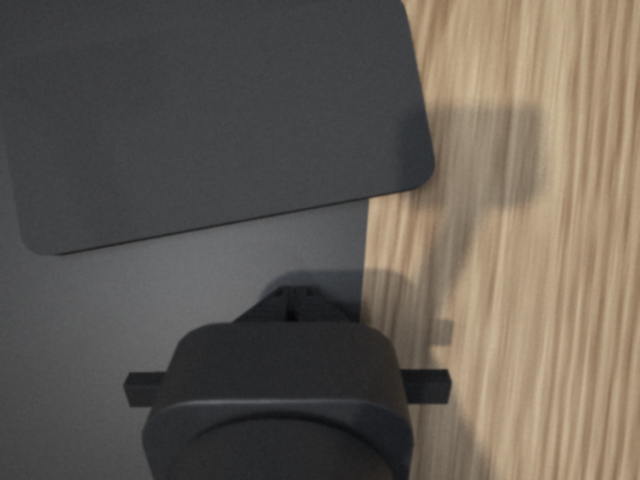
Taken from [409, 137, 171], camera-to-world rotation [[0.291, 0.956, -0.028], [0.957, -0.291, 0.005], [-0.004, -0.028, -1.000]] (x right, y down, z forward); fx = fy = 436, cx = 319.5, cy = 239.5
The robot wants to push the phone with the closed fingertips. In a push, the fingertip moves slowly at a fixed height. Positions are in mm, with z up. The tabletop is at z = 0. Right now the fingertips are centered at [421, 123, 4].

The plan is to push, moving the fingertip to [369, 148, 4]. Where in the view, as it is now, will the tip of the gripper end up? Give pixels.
[317, 142]

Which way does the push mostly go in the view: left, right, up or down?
up

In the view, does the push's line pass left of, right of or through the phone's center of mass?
Right of it

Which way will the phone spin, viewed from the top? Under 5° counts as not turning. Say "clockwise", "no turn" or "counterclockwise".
counterclockwise
